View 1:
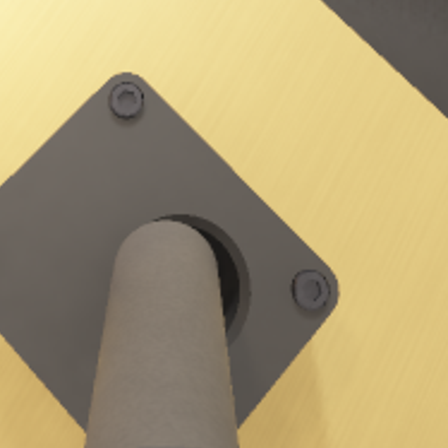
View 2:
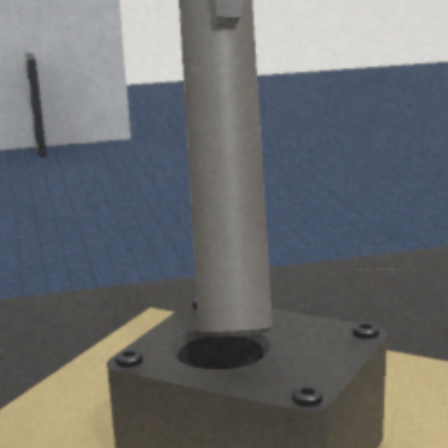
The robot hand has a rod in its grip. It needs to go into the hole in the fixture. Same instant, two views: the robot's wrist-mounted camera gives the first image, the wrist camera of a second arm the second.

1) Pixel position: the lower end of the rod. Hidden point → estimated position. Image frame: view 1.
(165, 270)
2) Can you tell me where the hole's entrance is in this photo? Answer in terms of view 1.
(181, 289)
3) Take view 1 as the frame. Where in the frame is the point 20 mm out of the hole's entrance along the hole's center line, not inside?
(192, 292)
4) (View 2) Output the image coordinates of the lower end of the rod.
(235, 334)
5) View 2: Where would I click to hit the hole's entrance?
(220, 346)
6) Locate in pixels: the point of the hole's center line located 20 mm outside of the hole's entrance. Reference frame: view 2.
(217, 273)
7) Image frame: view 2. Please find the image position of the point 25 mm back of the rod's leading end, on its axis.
(229, 234)
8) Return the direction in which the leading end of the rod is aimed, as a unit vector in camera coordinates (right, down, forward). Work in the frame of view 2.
[0.06, 1.00, 0.03]
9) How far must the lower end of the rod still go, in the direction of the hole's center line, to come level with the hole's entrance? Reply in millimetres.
4.4 mm
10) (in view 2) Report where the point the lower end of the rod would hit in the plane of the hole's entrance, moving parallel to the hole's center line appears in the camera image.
(236, 349)
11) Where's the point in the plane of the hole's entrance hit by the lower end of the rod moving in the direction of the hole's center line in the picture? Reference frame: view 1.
(163, 270)
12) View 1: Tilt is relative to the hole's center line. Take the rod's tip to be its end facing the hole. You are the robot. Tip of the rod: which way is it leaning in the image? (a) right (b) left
a
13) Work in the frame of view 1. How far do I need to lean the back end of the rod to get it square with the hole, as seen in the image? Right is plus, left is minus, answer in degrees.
5°
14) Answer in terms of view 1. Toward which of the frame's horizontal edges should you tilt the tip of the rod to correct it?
Toward the bottom edge
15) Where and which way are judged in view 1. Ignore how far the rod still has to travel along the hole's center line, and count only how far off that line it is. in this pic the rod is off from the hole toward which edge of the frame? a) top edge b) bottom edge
a
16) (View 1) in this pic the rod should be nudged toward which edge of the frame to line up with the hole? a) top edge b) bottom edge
b
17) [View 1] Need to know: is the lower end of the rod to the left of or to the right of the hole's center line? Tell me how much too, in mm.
3.2 mm left
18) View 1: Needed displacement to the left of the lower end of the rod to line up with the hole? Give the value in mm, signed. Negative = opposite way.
-3.2
